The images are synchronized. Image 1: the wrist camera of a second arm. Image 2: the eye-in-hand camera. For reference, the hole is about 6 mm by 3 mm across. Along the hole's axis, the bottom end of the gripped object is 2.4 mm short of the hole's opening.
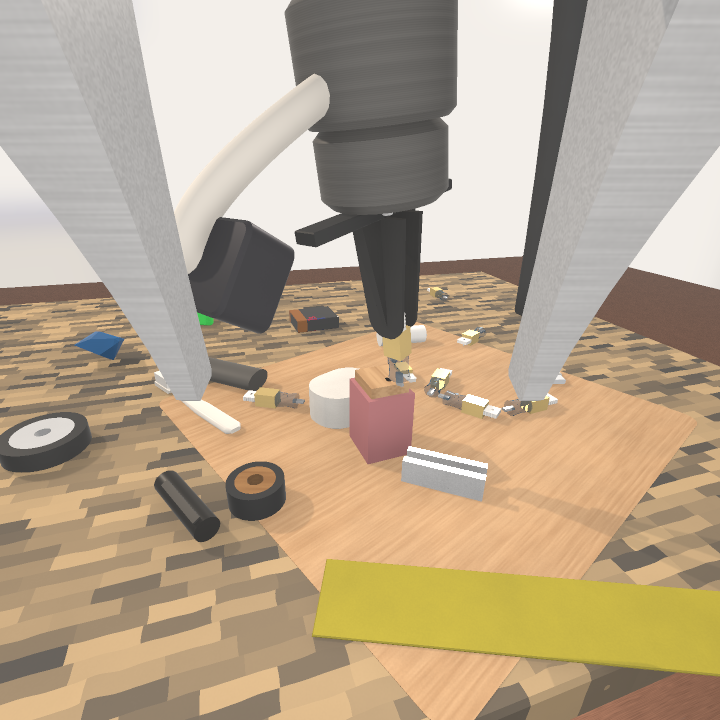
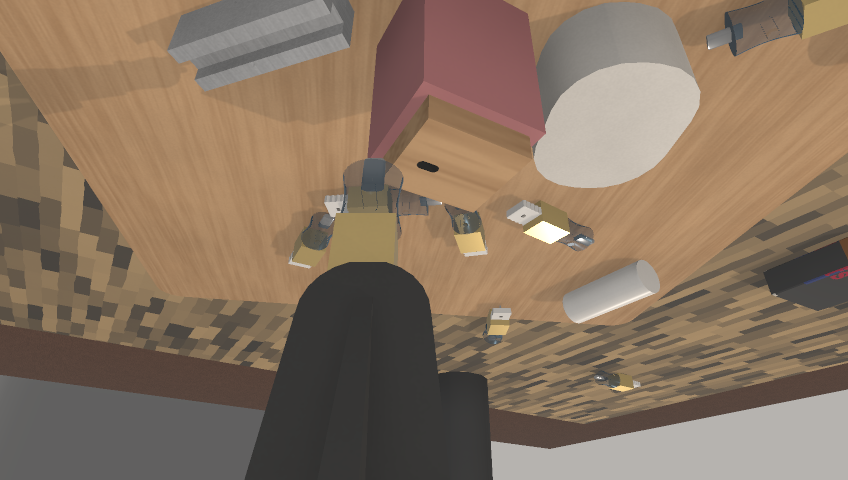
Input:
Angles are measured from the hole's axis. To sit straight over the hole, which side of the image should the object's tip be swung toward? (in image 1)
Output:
Left
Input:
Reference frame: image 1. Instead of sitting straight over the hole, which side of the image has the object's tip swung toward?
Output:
Right
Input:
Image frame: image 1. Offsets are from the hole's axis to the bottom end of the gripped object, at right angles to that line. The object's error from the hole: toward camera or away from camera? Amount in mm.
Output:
Toward camera, 11.3 mm.
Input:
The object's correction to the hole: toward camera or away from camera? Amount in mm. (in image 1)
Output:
Away from camera, 11.3 mm.
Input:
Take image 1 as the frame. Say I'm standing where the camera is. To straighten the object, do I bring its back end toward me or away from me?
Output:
Away
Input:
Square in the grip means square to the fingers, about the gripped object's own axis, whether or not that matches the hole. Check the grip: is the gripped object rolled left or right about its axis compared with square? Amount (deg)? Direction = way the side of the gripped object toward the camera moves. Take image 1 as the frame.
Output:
0°
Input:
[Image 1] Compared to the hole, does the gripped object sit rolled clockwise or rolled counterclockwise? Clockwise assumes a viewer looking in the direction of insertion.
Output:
Counterclockwise
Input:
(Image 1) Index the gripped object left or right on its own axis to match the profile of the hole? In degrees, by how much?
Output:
28° left
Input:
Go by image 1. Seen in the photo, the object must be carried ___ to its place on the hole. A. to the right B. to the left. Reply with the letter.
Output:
B
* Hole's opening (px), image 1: (388, 379)
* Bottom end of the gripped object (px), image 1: (400, 385)
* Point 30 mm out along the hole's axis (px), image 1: (389, 337)
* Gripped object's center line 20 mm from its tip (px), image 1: (398, 358)
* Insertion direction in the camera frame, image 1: [-0.01, 0.91, 0.42]
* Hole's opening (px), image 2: (427, 166)
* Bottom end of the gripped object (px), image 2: (374, 161)
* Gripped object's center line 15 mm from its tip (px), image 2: (370, 205)
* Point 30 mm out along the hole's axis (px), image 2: (427, 272)
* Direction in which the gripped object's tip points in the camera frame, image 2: [0.00, -0.76, 0.66]
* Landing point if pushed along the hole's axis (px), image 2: (375, 153)
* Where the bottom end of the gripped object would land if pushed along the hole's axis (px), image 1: (399, 388)
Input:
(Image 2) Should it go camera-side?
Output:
No.
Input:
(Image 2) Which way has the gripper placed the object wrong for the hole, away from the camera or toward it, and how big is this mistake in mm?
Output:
Toward the camera, 4.0 mm.
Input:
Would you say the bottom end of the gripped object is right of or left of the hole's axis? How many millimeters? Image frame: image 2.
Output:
13.1 mm left
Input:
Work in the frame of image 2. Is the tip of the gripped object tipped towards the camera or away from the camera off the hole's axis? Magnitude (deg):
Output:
10° away
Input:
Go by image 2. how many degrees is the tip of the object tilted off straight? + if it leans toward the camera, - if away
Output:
-10°
